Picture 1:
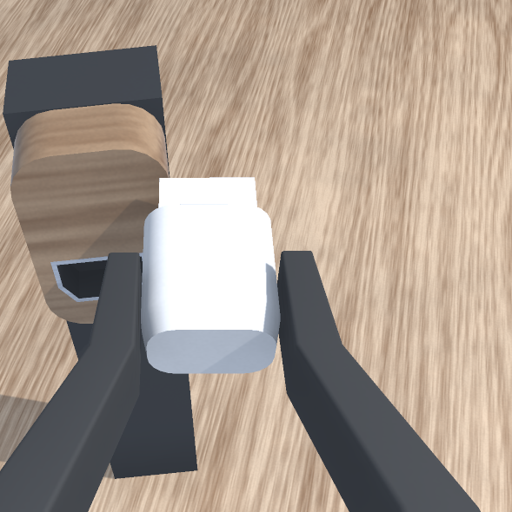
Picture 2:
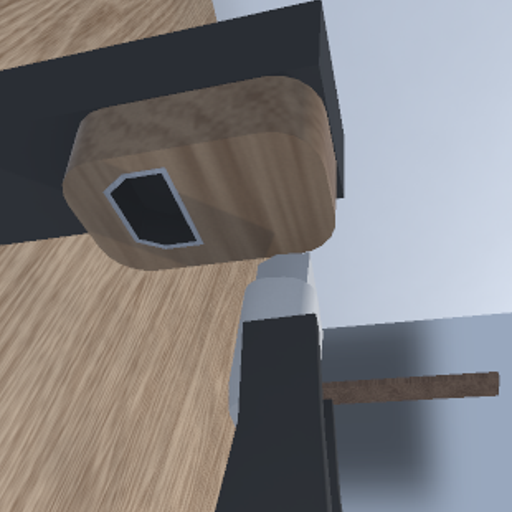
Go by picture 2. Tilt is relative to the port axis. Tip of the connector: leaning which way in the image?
Right
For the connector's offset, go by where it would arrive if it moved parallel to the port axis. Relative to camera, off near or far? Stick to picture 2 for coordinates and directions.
Far
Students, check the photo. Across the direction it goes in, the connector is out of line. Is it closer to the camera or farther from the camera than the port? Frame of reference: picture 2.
Farther
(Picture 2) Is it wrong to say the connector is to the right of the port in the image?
No
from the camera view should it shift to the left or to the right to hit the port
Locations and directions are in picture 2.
to the left
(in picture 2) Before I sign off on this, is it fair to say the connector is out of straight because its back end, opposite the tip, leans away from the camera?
No
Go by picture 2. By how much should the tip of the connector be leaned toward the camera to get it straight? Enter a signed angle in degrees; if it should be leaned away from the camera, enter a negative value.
4°
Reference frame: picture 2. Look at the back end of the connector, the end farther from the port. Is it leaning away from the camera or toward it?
Toward it
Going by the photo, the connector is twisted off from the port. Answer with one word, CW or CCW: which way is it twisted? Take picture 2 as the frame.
CW
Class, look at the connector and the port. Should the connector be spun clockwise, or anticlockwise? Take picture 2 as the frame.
anticlockwise
